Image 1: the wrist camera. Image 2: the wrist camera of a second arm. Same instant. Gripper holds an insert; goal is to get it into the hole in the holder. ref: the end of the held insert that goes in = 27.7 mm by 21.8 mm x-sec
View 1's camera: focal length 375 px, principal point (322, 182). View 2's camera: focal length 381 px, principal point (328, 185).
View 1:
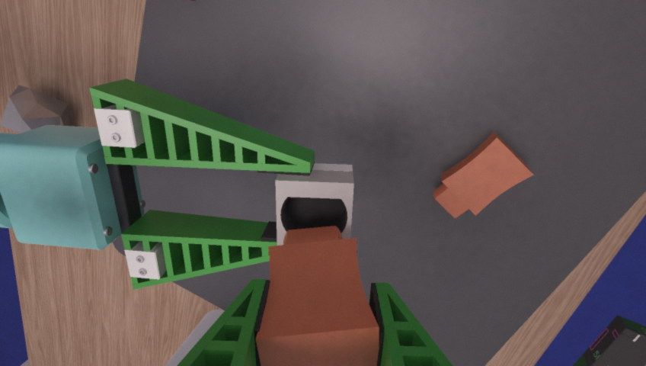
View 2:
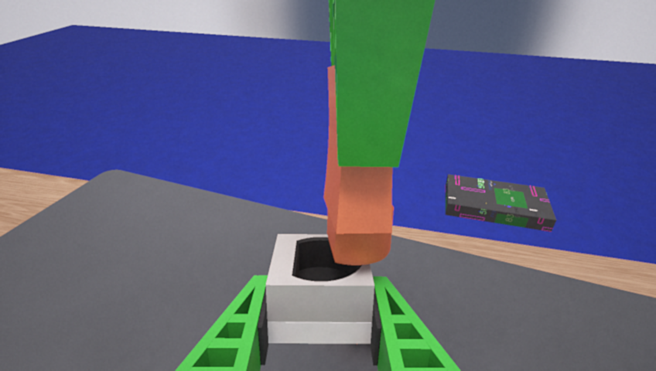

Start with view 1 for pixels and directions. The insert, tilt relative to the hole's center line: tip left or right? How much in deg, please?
left, 5 deg
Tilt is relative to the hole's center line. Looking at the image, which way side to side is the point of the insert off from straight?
Left
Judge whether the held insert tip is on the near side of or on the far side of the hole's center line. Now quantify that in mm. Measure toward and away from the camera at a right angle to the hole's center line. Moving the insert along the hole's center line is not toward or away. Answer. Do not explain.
far side, 11.3 mm
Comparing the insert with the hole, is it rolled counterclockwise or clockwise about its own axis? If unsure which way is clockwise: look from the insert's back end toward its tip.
counterclockwise
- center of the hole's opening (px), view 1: (313, 216)
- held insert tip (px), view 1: (313, 241)
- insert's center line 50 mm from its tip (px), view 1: (317, 321)
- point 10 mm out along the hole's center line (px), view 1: (312, 227)
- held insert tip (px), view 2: (351, 248)
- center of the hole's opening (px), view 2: (320, 256)
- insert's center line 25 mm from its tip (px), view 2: (355, 182)
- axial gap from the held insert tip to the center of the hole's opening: 3.7 mm
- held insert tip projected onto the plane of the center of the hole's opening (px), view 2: (351, 257)
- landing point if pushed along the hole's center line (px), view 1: (313, 237)
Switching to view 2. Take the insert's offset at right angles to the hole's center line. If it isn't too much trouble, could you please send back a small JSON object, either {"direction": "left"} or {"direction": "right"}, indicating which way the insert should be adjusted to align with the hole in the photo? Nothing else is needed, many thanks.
{"direction": "left"}
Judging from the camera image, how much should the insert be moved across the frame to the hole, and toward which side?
11.3 mm toward the left
